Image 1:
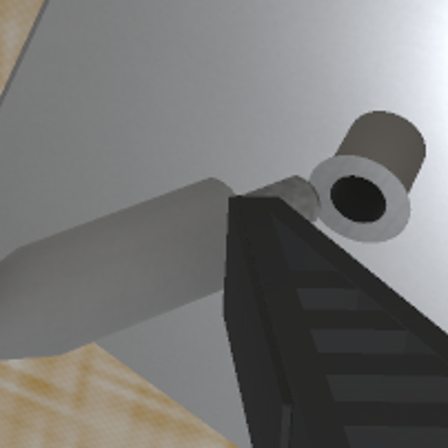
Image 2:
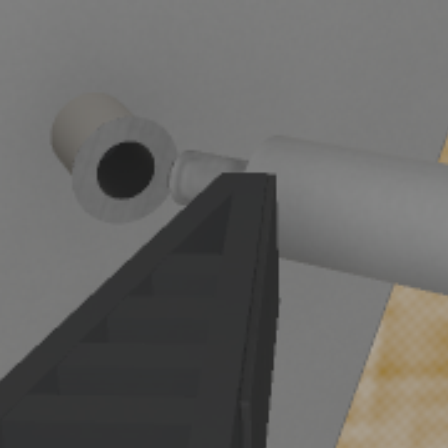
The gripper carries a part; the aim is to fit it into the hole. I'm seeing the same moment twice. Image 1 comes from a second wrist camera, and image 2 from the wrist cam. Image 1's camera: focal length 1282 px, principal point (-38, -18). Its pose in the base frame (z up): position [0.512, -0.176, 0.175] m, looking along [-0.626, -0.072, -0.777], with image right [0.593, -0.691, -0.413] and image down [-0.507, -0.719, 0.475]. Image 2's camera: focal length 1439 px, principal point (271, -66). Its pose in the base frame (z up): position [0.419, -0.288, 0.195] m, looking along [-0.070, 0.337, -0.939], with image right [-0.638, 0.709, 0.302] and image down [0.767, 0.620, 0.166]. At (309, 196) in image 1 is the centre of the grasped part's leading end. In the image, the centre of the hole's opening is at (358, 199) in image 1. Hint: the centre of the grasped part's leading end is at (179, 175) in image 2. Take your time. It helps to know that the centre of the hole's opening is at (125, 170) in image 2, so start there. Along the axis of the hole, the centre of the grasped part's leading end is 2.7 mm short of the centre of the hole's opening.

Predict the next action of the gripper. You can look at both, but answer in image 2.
Tilt the part's rear end 34° left and 3° down in the image, pivoting on its tip. Shift the part 5 mm left. Then slide it straight in.
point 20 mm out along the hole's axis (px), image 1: (301, 308)
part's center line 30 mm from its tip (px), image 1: (73, 287)
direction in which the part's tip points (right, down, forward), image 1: [0.90, -0.25, 0.35]
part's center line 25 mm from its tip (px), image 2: (399, 219)
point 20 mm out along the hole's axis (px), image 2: (196, 248)
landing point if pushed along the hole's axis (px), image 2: (169, 166)
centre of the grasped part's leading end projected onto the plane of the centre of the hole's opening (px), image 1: (316, 183)
